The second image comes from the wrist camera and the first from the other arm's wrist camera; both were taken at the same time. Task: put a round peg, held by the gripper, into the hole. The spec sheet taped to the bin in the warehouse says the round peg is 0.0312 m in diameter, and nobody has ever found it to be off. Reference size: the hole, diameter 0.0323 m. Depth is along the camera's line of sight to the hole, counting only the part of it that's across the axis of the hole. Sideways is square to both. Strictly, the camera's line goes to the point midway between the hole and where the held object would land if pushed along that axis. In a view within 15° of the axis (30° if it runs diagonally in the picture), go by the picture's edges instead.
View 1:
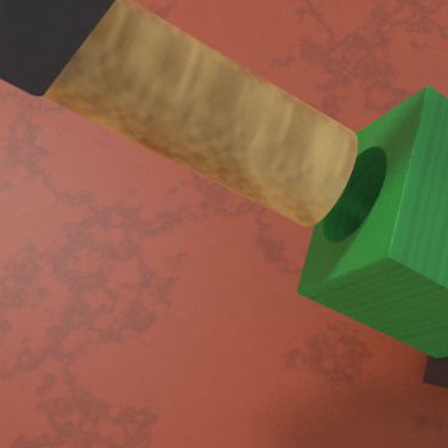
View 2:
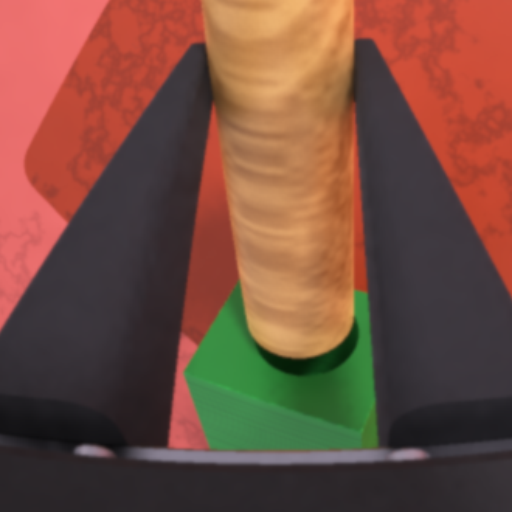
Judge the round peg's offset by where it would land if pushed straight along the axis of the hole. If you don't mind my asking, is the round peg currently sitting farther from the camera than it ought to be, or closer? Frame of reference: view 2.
closer

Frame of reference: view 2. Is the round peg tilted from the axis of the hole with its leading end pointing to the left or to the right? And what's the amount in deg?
0°

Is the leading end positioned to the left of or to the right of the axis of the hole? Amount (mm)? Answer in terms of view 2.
1 mm left

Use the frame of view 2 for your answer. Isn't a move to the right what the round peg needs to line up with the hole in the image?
Yes
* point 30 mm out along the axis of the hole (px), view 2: (301, 270)
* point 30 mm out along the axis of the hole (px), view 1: (270, 147)
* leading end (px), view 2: (300, 314)
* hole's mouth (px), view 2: (306, 332)
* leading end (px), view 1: (326, 178)
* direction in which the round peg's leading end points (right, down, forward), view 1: [0.82, 0.35, 0.46]
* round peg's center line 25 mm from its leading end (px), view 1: (253, 138)
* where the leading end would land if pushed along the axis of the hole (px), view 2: (302, 335)

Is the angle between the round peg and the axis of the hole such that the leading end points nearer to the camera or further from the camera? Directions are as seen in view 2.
nearer

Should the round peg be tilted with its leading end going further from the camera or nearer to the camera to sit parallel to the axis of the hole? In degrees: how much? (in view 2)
2° further
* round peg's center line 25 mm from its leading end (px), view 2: (295, 257)
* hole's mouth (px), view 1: (353, 194)
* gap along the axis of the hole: 11 mm
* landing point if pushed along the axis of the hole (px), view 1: (355, 195)
